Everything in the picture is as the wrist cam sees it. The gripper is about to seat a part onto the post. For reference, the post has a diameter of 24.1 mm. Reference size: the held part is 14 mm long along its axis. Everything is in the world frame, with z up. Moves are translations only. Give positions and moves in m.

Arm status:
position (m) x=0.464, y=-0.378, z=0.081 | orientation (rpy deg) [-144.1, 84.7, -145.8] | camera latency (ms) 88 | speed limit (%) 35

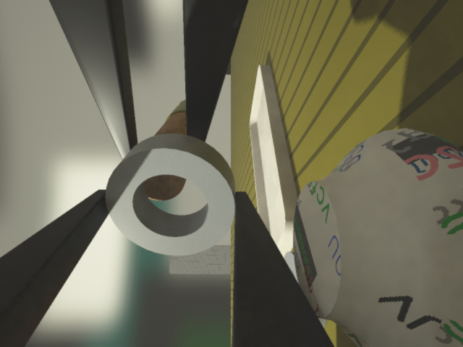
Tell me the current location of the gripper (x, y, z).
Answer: x=0.464, y=-0.378, z=0.081
